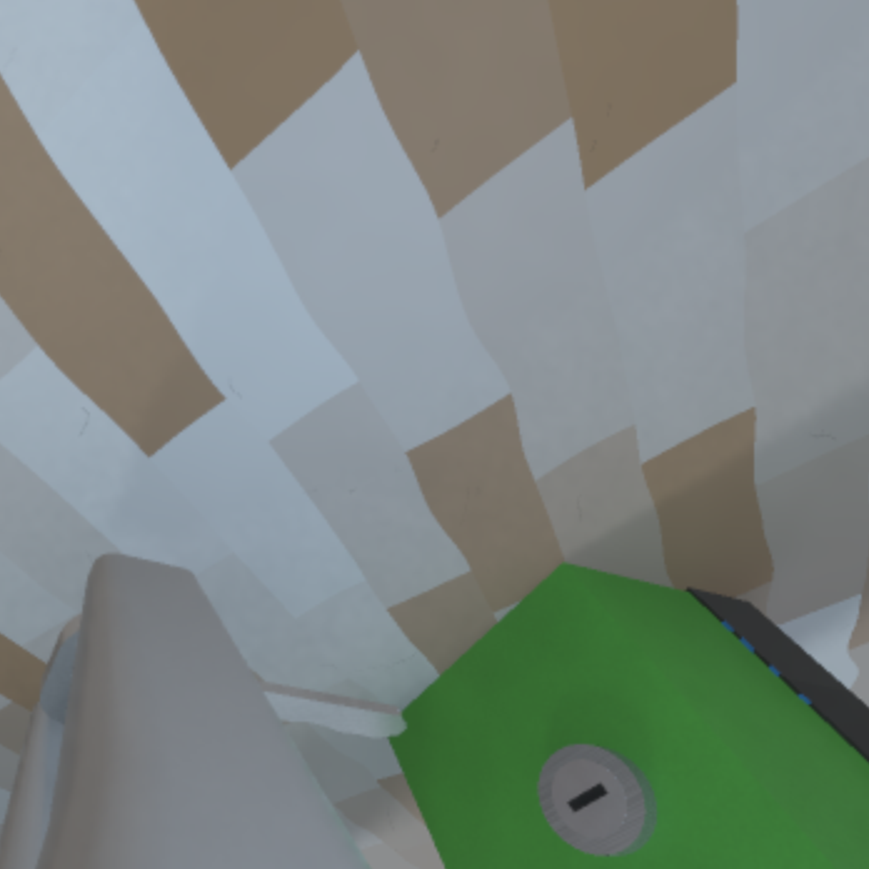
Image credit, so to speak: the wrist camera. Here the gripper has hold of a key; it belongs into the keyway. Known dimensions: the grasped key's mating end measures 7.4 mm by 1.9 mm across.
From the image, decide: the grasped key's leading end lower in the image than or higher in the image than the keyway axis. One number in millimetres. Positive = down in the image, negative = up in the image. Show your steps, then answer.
Tip at (400, 726), keyway at (587, 797)
Gap along the axis ≈ 42.8 mm
Pushed straight in, it lands at (600, 754)
Its miss has a component of 45.4 px up in the image
Scale that way ≈ 5.79 px/mm
Offset = 45.4 / 5.79 = 7.8 mm
=> -7.8

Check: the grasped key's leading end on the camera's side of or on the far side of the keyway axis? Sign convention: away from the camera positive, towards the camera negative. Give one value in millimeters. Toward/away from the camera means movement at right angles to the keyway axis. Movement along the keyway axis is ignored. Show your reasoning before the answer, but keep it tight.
Tip at (400, 726), keyway at (587, 797)
Gap along the axis ≈ 42.8 mm
Pushed straight in, it lands at (600, 754)
Its miss has a component of 15.8 px towards the camera
Scale that way ≈ 5.77 px/mm
Offset = 15.8 / 5.77 = 2.7 mm
=> -2.7

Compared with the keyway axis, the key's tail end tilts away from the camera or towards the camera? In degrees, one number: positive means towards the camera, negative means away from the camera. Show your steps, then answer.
If it were straight, the key would be seen about 49° from end-on
It's seen about 50° from end-on
Its tail end leans 50 - 49 = 1° away from the camera, so its tip points towards the camera
=> -1

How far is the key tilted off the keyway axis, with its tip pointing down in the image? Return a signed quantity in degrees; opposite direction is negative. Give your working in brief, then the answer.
Tip at (400, 726)
50 mm back along its center line: (106, 673)
If it were straight, that would be at (106, 684)
The difference has a component of 10.7 px up in the image
At about 7.09 px/mm, that's 10.7 / 7.09 = 1.5 mm
Its tail end leans asin(1.5 / 50) = 2° that way, so its tip points down in the image
=> 2
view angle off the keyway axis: 37°
